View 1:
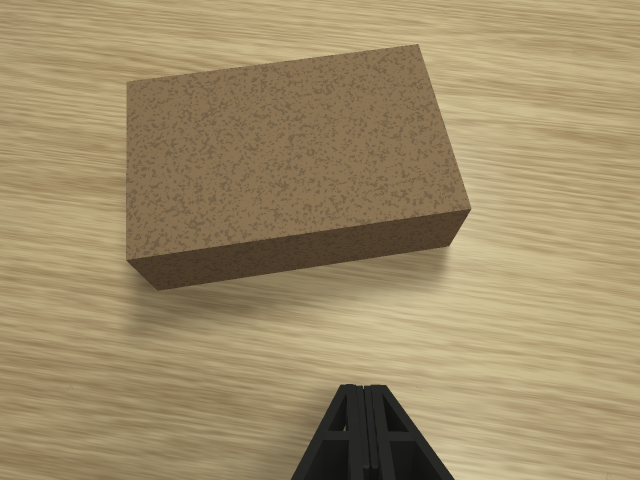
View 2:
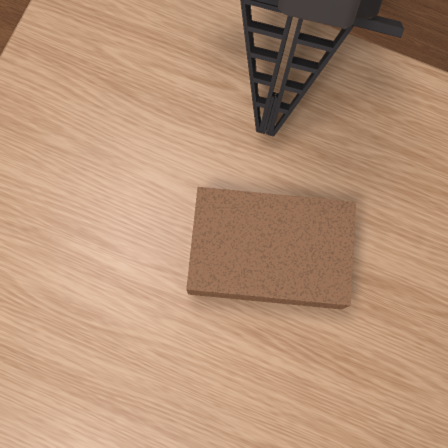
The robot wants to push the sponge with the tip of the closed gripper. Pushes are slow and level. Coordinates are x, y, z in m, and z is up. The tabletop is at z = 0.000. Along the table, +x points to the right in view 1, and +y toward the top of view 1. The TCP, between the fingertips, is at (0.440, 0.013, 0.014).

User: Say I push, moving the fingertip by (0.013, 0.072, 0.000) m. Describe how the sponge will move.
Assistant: It slides, and turns counterclockwise by about 25° (seen from above).
